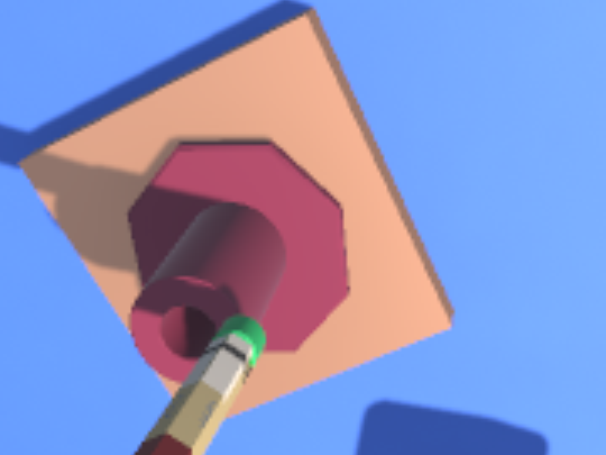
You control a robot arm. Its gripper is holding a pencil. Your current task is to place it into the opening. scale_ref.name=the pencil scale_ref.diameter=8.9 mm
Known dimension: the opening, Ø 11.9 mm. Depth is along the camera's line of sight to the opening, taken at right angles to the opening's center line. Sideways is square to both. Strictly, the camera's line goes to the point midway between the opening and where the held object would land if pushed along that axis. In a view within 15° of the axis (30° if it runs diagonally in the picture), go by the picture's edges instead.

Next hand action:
Swing the pencil's tail end 3° right and 2° farther from the camera, pivoting on its leading end. Shift the pencil 9.7 mm left and 10.6 mm farther from the camera. Then guide it straight in.
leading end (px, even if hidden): (244, 335)
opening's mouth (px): (188, 333)
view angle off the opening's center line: 29°
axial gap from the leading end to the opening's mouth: 8.5 mm
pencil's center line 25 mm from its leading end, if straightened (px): (215, 393)
